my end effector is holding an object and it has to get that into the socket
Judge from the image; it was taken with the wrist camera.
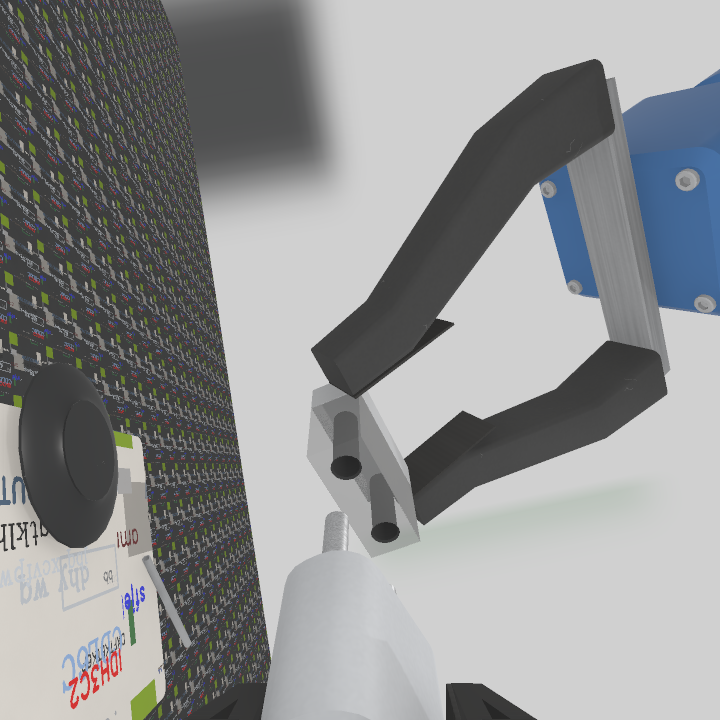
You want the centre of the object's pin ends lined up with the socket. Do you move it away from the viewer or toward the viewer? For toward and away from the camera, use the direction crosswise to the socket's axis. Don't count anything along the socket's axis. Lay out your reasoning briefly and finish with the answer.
Tip at (361, 555), socket at (366, 501)
Gap along the axis ≈ 8.4 mm
Pushed straight in, it lands at (360, 522)
Its miss has a component of 20.4 px away from the viewer
Scale that way ≈ 3.69 px/mm
Offset = 20.4 / 3.69 = 5.5 mm
Answer: Toward

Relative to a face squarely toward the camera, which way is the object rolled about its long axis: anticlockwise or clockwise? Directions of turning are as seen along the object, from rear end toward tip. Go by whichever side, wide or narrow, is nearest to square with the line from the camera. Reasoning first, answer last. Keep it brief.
Across its tip, its midline runs from (351, 559) to (371, 551)
Square to the camera, that would run from (350, 555) to (372, 555)
So it's rolled about 28° anticlockwise
Answer: Anticlockwise

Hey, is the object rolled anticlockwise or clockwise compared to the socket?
Anticlockwise

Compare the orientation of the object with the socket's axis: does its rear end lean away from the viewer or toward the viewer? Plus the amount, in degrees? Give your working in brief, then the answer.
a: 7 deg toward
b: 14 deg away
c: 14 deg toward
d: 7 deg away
If it were straight, the object would be seen about 49° from end-on
It's seen about 42° from end-on
Its rear end leans 49 - 42 = 7° toward the viewer, so its tip points away from the viewer
Answer: a

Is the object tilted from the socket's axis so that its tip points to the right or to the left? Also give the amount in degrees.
Right, 1 deg
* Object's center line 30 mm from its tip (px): (362, 712)
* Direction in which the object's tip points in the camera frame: [0.00, -0.36, 0.93]
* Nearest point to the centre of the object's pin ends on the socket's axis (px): (368, 534)
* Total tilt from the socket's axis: 8 deg
